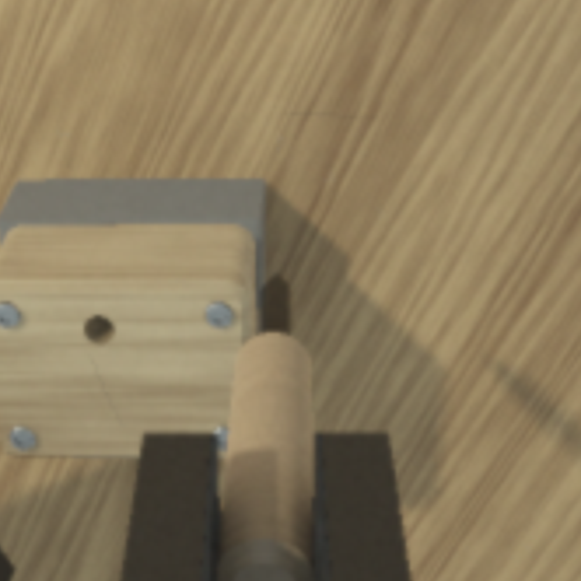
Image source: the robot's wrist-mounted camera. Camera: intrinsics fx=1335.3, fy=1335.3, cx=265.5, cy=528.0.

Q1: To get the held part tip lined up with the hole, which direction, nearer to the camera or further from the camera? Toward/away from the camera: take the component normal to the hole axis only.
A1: Further

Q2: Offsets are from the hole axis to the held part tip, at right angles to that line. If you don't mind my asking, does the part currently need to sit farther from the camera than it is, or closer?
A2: farther

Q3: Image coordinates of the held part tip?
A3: x=277, y=275

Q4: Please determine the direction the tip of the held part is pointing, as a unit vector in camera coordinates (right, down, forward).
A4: [0.02, -0.55, 0.83]

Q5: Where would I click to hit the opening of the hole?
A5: x=99, y=330

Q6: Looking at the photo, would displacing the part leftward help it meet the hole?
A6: Yes

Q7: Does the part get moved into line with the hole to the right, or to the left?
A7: left

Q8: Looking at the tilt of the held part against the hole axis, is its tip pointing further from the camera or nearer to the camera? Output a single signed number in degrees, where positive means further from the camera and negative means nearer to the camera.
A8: 0

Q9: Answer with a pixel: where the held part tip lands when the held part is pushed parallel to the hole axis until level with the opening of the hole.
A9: x=277, y=270
